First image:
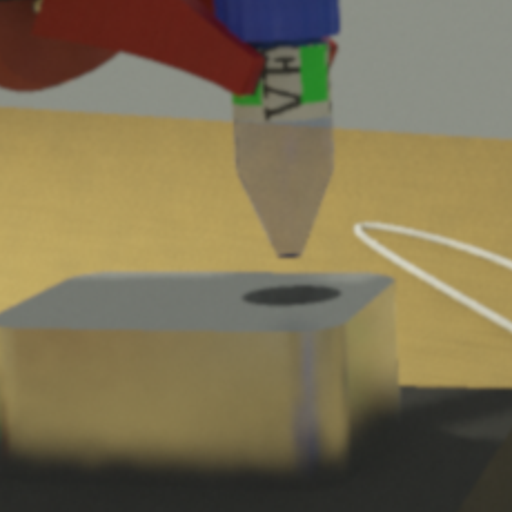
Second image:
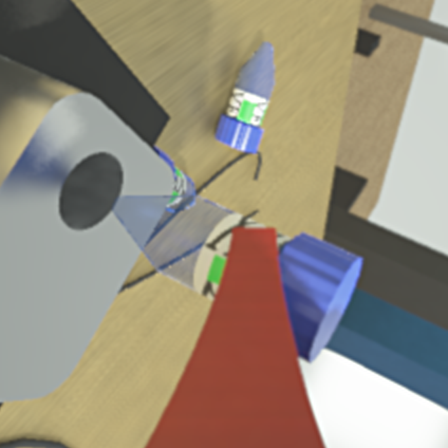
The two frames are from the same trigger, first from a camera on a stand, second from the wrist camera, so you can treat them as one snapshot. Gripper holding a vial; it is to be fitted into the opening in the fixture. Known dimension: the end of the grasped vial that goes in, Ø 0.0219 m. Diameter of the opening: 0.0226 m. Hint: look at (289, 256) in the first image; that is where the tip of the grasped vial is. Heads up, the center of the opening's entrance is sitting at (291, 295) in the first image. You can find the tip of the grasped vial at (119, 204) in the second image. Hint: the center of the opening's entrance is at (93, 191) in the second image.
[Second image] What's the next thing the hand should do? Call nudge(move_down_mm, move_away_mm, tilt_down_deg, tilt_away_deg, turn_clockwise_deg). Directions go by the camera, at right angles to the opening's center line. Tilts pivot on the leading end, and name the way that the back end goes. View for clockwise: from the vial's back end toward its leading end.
nudge(0.0, 0.0, 0, 0, 0)

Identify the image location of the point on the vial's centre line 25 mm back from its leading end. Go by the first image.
(284, 145)

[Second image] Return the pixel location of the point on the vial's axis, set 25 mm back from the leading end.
(198, 243)

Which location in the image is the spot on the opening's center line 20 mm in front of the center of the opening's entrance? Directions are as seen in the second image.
(153, 221)

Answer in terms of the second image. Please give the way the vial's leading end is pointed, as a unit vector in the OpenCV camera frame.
[-0.89, -0.41, 0.22]

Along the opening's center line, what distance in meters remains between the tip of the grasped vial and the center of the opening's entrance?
0.0090 m

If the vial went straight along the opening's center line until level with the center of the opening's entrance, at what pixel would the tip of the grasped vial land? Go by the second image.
(93, 191)

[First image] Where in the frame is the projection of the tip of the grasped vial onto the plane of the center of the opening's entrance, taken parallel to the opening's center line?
(291, 295)
